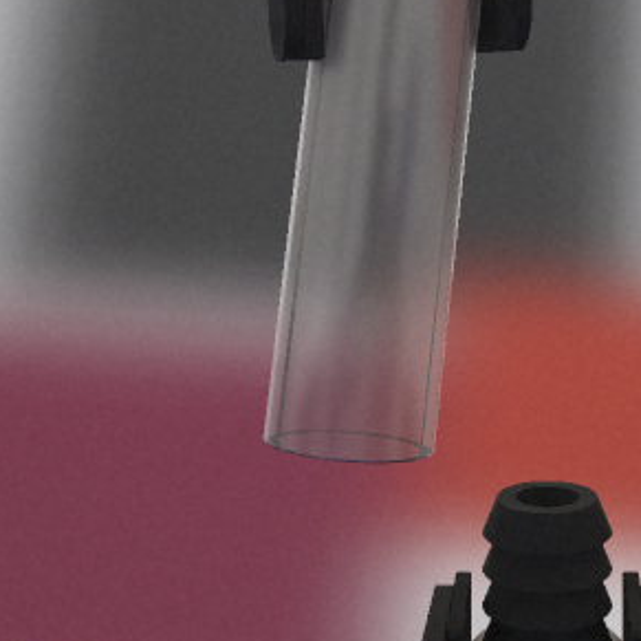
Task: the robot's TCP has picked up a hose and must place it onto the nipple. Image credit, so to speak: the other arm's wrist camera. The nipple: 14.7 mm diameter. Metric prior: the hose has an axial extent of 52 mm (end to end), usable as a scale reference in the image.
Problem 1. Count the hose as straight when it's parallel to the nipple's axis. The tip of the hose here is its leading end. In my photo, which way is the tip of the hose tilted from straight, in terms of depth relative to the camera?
Toward the camera

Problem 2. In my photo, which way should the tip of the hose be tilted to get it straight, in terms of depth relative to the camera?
Away from the camera

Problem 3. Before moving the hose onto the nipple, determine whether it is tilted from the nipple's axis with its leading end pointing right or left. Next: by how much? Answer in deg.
Left, 6°

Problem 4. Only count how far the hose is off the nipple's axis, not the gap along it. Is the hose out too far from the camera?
No

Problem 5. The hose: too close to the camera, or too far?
Too close
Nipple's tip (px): (547, 496)
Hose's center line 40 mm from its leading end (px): (392, 64)
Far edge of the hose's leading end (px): (354, 431)
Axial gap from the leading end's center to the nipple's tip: 9.3 mm
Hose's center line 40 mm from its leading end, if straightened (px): (351, 60)
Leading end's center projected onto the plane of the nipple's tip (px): (349, 536)
